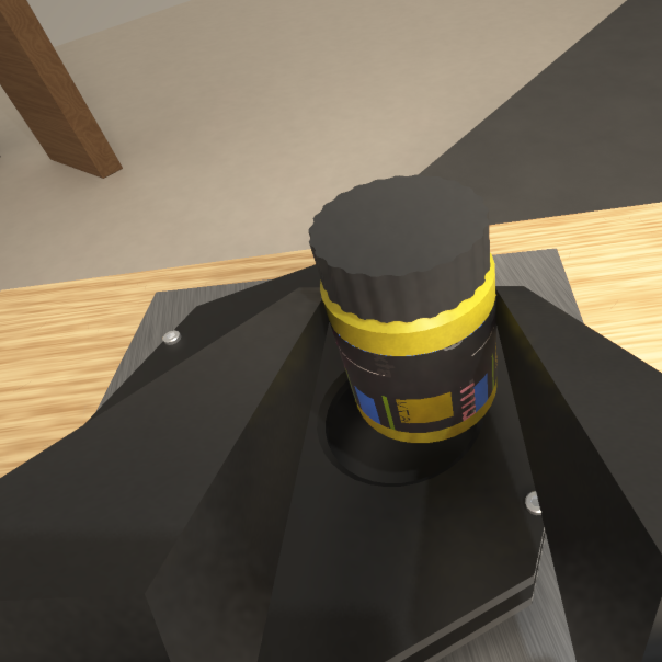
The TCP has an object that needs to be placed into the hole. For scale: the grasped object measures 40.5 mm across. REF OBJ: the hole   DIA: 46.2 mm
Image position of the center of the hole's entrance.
(400, 408)
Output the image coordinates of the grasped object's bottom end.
(426, 386)
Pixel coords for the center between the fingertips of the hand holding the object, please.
(412, 296)
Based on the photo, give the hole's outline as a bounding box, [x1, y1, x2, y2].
[323, 351, 478, 479]
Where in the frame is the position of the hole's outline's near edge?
(413, 476)
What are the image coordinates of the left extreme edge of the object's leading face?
(364, 400)
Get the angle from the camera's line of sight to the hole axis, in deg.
37°
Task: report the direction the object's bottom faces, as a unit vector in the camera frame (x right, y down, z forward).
[0.08, 0.71, 0.70]
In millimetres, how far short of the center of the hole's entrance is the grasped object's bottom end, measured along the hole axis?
8.2 mm
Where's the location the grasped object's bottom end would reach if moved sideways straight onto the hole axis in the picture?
(396, 391)
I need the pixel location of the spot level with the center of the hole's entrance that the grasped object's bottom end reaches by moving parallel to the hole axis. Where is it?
(429, 403)
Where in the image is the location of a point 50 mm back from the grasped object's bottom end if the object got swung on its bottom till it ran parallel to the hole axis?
(400, 245)
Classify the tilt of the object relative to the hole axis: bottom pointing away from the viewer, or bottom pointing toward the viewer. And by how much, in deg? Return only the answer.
toward, 1°
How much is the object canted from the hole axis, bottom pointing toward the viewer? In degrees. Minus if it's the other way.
+1
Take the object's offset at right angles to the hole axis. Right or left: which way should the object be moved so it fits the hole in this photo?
left
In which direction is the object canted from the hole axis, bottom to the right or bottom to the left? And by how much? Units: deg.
left, 1°
